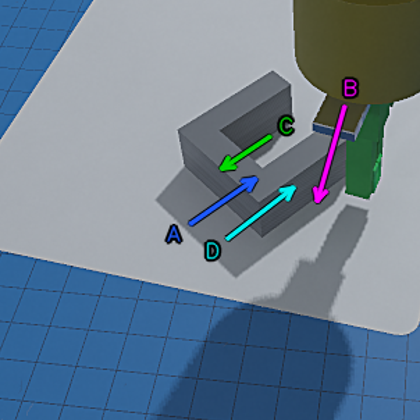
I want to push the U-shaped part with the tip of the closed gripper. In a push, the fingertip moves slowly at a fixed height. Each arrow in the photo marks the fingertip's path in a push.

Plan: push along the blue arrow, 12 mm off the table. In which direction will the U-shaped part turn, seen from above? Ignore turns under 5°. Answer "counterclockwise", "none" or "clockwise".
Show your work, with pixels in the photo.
The push goes from (190, 223) to (255, 179).
In the photo, it goes mostly right.
The center of mass is at (260, 155). Projected to the push's height, it's at (260, 160).
The push's line passes below the center of mass.
Pushing right, below the center of mass, turns it counterclockwise.
Answer: counterclockwise
